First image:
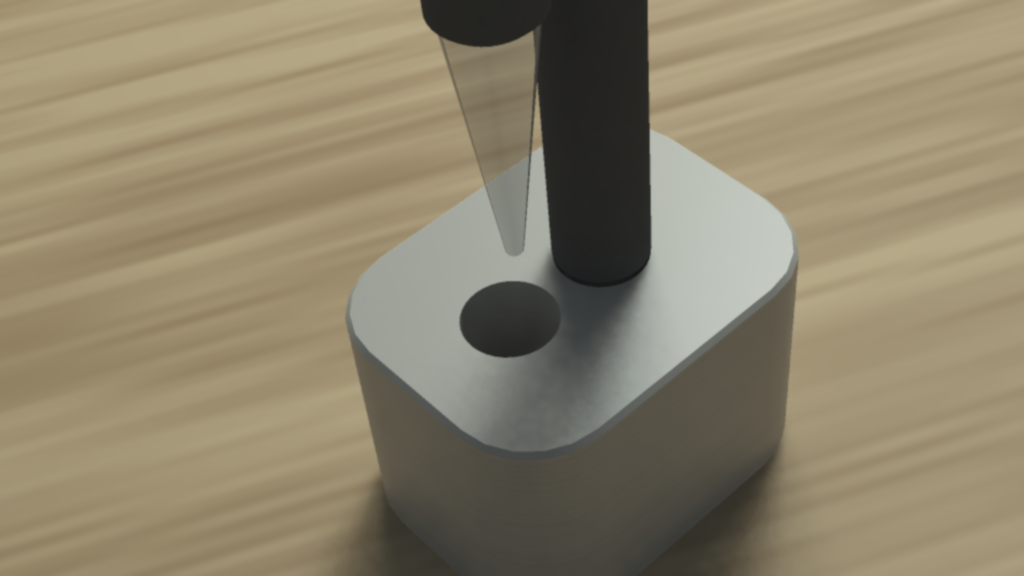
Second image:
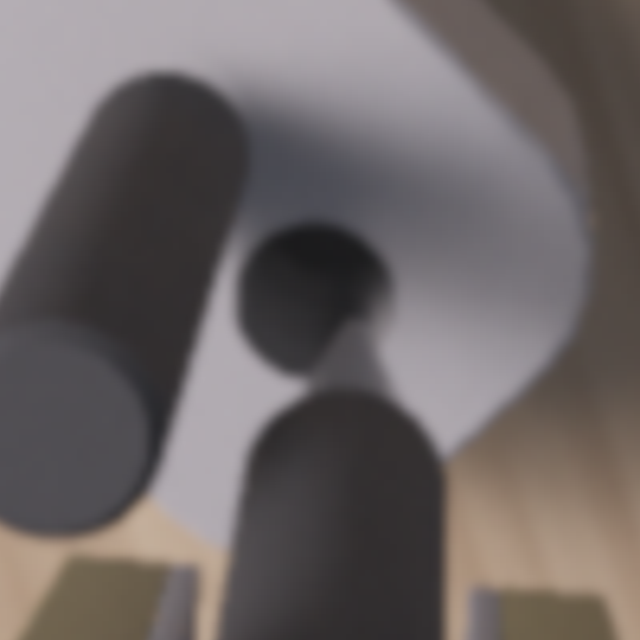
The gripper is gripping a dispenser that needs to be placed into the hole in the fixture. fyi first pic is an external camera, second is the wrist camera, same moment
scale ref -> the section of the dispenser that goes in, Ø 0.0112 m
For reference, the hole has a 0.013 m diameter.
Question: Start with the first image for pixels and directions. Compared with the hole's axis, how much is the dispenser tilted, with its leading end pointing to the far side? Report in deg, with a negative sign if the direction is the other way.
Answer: 0.8
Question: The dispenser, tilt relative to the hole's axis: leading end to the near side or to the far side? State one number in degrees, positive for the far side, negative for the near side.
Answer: 0.8
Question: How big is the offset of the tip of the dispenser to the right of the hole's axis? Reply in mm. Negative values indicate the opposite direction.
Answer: 1.5
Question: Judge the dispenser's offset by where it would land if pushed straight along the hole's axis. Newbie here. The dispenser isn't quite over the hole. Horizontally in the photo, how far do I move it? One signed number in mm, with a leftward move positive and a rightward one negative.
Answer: +1.5 mm
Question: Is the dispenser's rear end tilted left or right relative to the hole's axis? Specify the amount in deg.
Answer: left, 0.2°
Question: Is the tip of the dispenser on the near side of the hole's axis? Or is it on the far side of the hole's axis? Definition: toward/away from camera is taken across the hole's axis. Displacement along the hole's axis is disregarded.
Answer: near side
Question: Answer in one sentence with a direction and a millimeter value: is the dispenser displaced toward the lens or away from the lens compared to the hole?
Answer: It is displaced 4.1 mm toward the lens.
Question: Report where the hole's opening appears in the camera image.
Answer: [510, 318]
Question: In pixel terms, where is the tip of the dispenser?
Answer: [514, 249]
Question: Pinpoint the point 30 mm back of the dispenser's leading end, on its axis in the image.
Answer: [492, 53]
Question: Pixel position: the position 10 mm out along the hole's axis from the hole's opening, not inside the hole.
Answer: [503, 264]
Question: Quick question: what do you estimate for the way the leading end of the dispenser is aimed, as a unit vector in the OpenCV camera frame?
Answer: [0.08, 0.66, 0.75]
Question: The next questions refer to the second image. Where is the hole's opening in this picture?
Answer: [314, 302]
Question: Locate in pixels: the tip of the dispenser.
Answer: [356, 335]
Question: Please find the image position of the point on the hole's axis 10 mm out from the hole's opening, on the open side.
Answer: [308, 336]
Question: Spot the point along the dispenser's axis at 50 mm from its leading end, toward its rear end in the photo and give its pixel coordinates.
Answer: [338, 555]
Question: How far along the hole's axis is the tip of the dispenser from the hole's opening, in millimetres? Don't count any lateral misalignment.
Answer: 16.8 mm
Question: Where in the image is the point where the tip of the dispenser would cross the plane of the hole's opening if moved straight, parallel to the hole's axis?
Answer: [364, 278]
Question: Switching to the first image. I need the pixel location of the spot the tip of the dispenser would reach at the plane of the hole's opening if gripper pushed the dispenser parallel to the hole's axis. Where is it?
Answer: [524, 341]
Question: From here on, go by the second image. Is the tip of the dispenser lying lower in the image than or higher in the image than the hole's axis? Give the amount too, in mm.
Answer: higher, 2.0 mm
